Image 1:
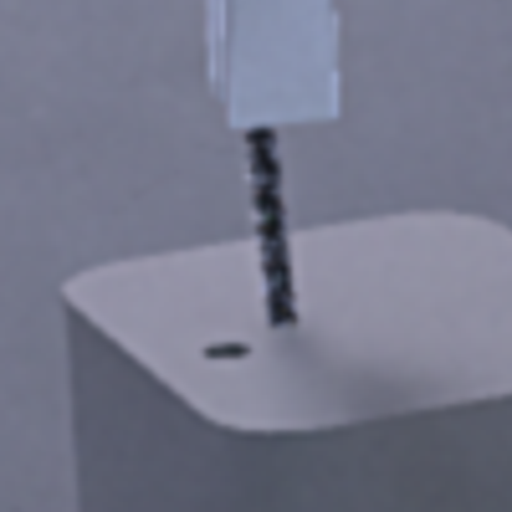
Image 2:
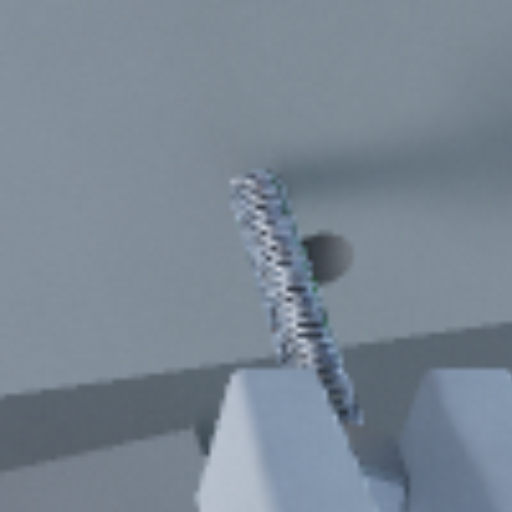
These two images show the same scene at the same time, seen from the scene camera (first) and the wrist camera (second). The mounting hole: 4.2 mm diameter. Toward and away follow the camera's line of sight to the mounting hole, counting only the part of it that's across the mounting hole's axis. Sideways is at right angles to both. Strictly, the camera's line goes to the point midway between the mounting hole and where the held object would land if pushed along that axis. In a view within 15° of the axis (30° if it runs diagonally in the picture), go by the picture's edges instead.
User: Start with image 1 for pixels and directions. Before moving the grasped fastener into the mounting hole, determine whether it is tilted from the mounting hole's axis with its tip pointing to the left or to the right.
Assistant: Right
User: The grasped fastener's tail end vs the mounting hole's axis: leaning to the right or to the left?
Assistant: Left
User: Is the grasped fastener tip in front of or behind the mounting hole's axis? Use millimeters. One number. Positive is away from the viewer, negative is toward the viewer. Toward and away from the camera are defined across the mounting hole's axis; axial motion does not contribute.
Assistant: 5.7
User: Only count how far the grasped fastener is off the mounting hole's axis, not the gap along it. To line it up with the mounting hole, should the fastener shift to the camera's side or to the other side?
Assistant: the camera's side
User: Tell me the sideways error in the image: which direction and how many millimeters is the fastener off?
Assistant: Right, 5.1 mm
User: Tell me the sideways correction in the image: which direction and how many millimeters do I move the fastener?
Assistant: Left, 5.1 mm
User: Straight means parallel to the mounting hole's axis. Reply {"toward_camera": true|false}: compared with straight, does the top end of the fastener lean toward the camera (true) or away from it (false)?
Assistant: {"toward_camera": false}
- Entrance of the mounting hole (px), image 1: (227, 351)
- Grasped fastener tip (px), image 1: (283, 324)
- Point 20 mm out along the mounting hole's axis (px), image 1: (213, 130)
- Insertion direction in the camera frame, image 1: [0.06, 0.99, 0.11]
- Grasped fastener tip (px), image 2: (255, 188)
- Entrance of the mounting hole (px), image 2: (318, 260)
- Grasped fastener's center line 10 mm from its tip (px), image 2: (296, 315)
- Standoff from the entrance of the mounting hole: 0.3 mm
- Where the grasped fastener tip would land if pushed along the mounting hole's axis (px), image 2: (253, 185)
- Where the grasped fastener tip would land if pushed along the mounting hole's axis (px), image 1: (283, 327)
